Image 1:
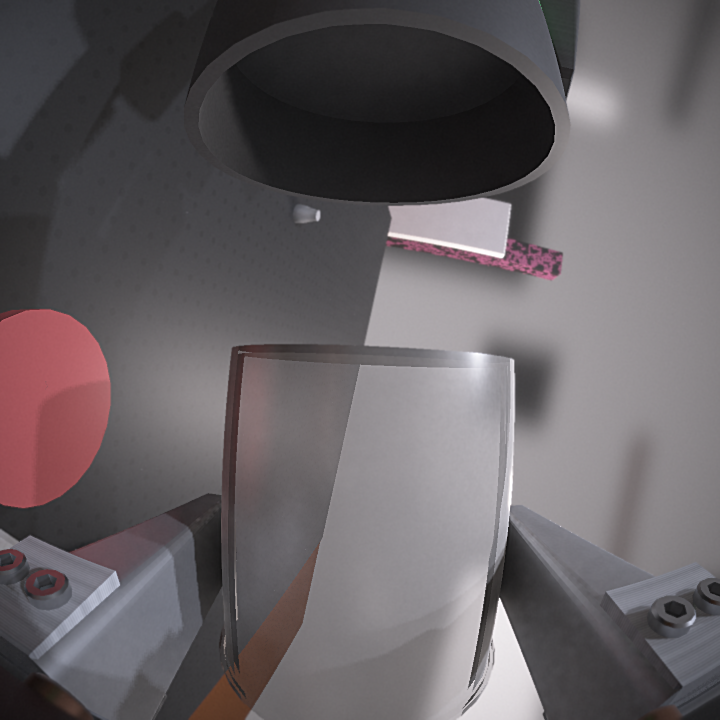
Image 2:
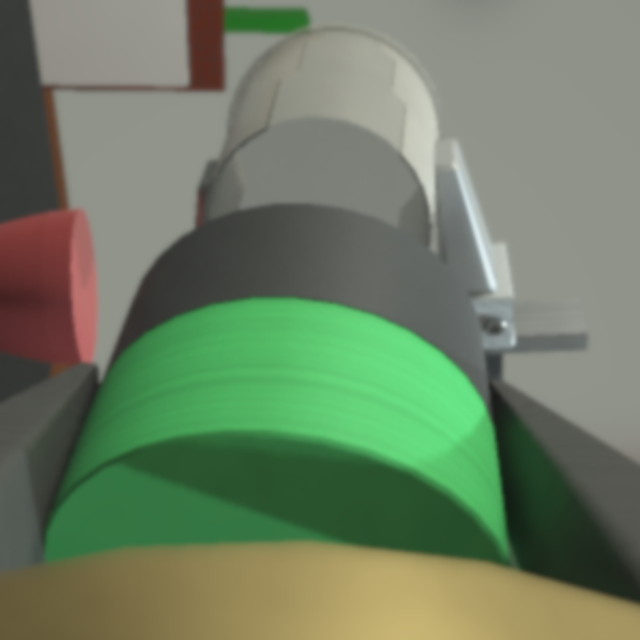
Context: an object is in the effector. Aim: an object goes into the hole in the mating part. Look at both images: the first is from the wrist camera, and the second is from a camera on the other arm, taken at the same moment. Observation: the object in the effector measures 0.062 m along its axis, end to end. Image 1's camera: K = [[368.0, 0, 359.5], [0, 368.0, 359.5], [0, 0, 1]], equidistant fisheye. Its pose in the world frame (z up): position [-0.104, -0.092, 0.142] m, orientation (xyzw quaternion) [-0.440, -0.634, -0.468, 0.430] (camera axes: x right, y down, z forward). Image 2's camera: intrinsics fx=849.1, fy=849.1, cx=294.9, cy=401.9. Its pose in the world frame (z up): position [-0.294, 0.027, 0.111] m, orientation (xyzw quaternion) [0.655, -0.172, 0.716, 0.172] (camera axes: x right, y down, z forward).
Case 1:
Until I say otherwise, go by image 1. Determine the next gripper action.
Swing the object's rear end 7° away from the viewer, pivoting on its leading end. Move the object 5.1 mm toward the viewer. Then slide it straight in.
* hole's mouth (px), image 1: (376, 147)
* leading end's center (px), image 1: (372, 356)
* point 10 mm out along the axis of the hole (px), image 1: (374, 196)
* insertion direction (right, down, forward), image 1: [0.04, -1.00, -0.09]
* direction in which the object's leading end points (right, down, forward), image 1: [0.05, -1.00, 0.04]
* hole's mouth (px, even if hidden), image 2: (302, 361)
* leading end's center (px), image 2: (316, 231)
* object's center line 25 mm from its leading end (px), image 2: (324, 188)
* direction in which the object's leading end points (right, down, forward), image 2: [-0.10, 0.58, -0.81]
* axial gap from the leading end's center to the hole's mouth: 37.9 mm
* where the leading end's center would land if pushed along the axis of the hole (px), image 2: (302, 340)
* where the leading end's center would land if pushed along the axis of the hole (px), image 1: (379, 159)
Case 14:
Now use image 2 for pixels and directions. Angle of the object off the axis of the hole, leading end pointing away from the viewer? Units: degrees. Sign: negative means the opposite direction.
-7
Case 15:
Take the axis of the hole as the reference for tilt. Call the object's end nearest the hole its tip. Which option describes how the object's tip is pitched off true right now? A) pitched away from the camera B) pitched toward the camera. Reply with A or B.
B
